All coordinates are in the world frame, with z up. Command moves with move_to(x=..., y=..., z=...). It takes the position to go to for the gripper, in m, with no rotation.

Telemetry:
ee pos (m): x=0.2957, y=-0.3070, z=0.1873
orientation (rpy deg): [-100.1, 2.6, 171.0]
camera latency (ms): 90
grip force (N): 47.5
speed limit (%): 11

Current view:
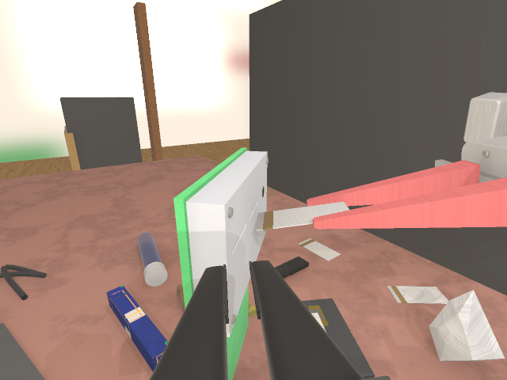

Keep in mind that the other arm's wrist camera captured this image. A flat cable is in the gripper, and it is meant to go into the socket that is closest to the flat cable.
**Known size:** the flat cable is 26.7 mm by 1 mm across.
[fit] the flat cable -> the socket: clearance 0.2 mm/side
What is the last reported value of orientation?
[-100.1, 2.6, 171.0]
